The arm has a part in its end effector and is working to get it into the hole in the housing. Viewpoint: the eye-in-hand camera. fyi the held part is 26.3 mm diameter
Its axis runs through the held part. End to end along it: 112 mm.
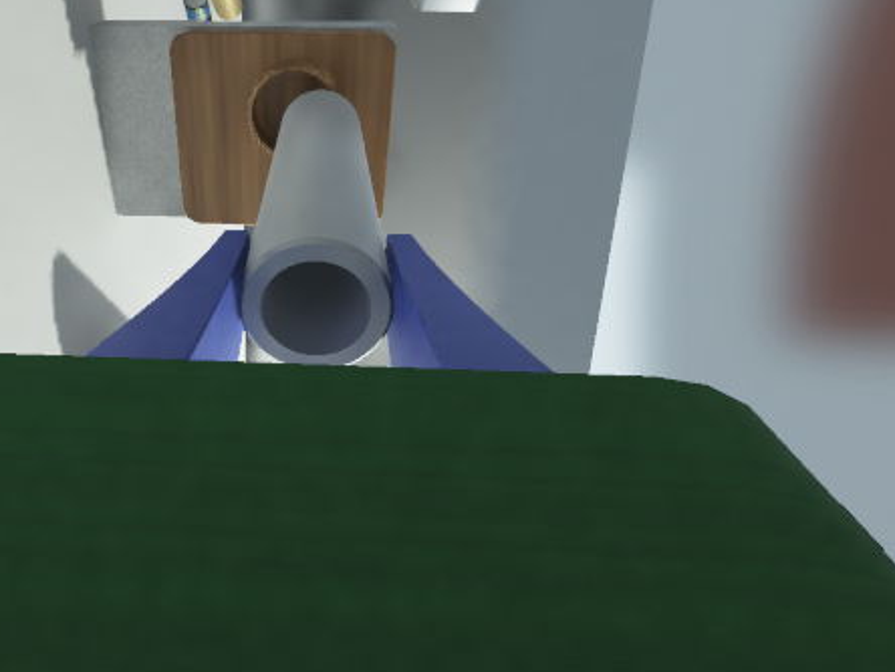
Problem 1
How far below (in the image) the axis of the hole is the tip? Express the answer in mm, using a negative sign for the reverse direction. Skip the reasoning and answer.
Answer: +4.7
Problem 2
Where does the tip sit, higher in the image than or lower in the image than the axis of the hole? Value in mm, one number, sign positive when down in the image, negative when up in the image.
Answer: +4.7
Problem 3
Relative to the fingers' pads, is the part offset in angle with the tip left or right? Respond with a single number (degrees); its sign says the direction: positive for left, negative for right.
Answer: 0
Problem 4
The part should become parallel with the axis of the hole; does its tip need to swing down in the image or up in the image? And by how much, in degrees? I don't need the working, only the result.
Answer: 0°
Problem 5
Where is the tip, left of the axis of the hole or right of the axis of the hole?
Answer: Right
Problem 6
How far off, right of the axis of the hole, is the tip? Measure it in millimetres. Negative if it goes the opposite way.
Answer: +8.8
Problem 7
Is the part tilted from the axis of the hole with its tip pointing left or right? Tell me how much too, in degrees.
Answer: 0°
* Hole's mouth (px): [294, 114]
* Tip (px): [320, 130]
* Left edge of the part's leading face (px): [281, 129]
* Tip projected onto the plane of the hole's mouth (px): [320, 129]
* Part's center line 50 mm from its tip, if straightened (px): [319, 181]
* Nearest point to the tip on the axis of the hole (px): [294, 115]
